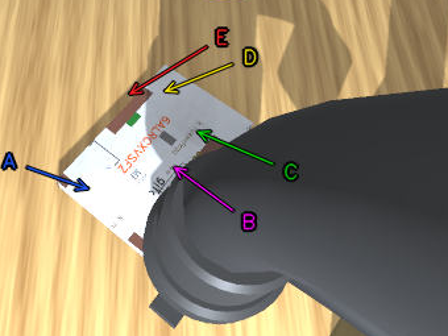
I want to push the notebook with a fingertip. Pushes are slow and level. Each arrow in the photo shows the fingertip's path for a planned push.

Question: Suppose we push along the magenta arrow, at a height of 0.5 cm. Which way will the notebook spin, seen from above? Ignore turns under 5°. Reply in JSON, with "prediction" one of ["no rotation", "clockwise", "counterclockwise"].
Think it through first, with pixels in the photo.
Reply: The push goes from (233, 210) to (175, 167).
In the photo, it goes mostly left.
The center of mass is at (156, 153).
The push's line passes through the center of mass.
Pushing left, through the center of mass, slides it with almost no turn.
Answer: {"prediction": "no rotation"}
